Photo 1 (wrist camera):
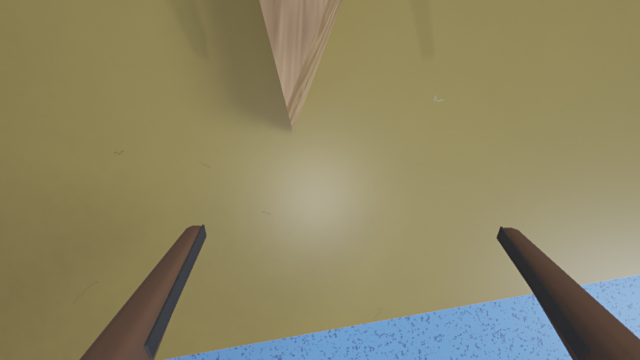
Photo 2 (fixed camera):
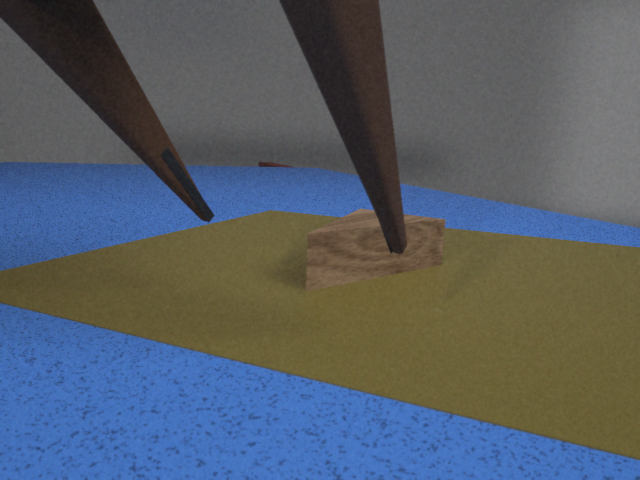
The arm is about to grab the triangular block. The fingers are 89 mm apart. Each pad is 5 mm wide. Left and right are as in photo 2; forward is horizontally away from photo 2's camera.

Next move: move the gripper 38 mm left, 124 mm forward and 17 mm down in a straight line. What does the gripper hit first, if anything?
The triangular block
